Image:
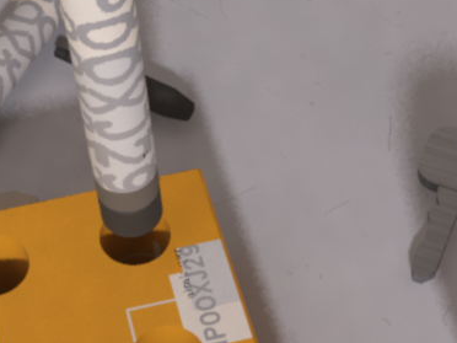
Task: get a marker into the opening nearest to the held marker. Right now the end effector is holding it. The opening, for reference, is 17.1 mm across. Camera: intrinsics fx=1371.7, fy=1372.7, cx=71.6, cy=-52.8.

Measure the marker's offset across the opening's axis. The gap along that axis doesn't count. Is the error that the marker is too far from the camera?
No
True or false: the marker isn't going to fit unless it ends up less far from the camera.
False
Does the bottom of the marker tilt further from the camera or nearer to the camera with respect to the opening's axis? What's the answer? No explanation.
Further
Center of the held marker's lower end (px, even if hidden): [132, 213]
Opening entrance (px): [134, 235]
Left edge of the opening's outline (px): [99, 239]
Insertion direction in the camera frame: [0.10, 0.74, 0.66]
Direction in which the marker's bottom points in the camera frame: [0.12, 0.71, 0.69]
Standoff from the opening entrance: 10.6 mm
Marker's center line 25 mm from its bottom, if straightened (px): [124, 143]
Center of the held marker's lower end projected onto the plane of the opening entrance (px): [135, 240]
